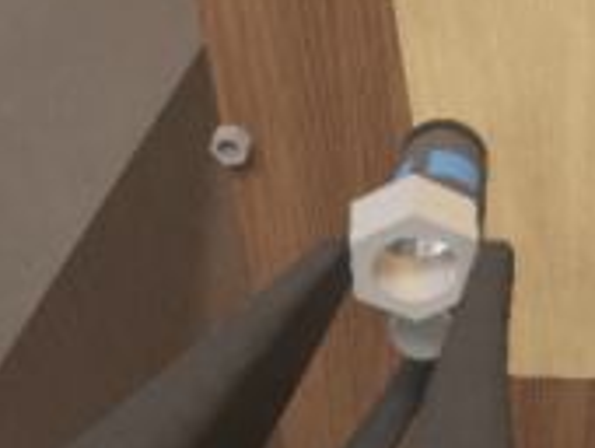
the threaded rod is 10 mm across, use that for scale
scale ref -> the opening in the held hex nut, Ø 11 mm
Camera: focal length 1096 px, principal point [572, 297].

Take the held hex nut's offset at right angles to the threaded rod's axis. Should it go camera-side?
No.
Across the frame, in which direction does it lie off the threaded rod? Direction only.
left
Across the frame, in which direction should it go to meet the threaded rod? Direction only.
right
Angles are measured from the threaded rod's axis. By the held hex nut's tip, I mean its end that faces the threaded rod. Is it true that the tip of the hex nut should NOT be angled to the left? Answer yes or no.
yes
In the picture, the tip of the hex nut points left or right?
left
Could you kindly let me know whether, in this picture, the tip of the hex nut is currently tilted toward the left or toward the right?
The tip is tilted toward the left.
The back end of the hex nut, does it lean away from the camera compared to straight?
Yes
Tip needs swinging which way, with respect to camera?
Away from the camera.
